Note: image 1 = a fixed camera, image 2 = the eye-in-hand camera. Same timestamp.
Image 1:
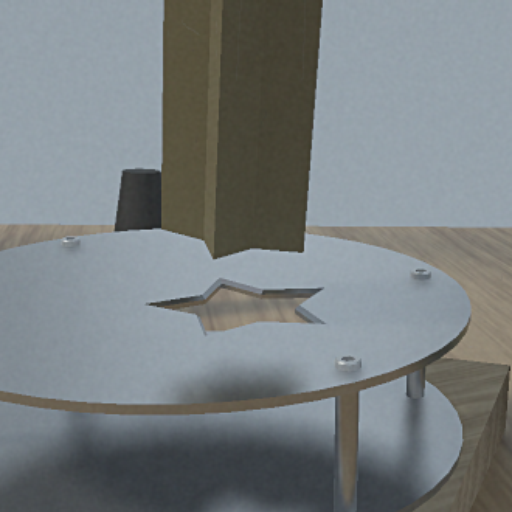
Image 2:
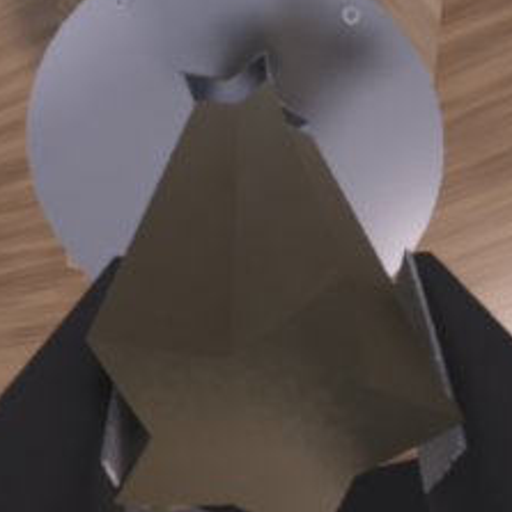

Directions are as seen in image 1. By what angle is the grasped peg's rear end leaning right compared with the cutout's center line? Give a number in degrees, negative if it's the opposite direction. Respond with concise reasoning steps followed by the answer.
Tip at (238, 233)
30 mm back along its center line: (244, 103)
If it were straight, that would be at (236, 99)
The difference has a component of 8.1 px right
At about 4.58 px/mm, that's 8.1 / 4.58 = 1.8 mm
Its rear end leans asin(1.8 / 30) = 3° that way, so its tip points left
Answer: 3

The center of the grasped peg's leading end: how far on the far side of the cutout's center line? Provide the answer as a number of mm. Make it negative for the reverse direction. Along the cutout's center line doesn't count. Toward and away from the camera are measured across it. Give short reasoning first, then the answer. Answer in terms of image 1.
Image 1: tip at (238, 233), cutout at (244, 304)
Image 2: tip at (248, 136), cutout at (237, 119)
Let g be the gap along the axis, d the offset away from image 1's camera, and s the offset to the right in image 1
s ≈ -0.9 mm
In image 1 it looks 16.5 mm out along the axis: 0.95 g + 0.3 d = 16.5
In image 2 it looks 4.5 mm across the axis (right is positive): -0.8 d - 0.6 s = 4.5
Solving: g = 18.9 mm, d = -4.9 mm
Answer: -4.9

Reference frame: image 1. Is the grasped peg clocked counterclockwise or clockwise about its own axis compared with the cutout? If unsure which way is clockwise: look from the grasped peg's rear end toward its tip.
counterclockwise

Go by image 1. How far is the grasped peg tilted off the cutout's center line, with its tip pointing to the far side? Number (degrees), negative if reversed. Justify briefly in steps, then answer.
If it were straight, the grasped peg would be seen about 76° from end-on
It's seen about 69° from end-on
Its rear end leans 76 - 69 = 7° to the near side, so its tip points to the far side
Answer: 7
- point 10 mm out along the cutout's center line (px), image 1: (243, 264)
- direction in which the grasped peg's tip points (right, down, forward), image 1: [-0.07, 0.88, 0.47]
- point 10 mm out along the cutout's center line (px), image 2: (234, 129)
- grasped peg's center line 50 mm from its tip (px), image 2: (252, 195)
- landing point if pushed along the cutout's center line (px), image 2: (253, 117)
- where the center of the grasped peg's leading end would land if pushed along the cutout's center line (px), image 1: (240, 311)
